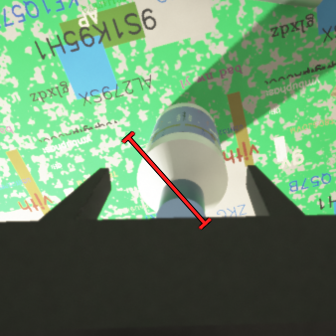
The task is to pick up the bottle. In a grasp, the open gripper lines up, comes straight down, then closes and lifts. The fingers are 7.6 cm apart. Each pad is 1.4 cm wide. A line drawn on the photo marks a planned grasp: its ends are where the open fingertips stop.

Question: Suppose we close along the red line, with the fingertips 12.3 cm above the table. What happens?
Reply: It's held firmly, and lifts cleanly.
